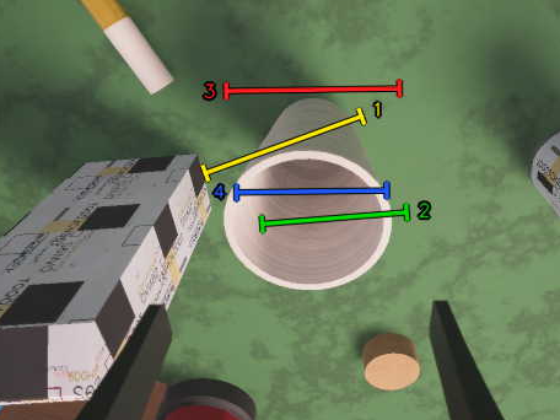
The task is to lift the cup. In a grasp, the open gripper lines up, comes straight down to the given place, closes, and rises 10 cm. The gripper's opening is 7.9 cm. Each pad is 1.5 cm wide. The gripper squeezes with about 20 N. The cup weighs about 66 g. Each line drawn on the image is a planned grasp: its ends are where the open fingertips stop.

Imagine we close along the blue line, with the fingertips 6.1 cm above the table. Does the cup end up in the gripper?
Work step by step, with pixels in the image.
Open fingertips: (236, 192) and (386, 190)
Way in: clear.
The fingers overlap it by 4.0 cm from their tips.
Width at the pads: 7.2 cm
Once gripped, the pads press on it head-on.
Weight: about 66 g
Center of mass: (311, 171), 0.6 cm horizontally from the middle of where it's gripped
The pads can hold that.
Answer: Yes.
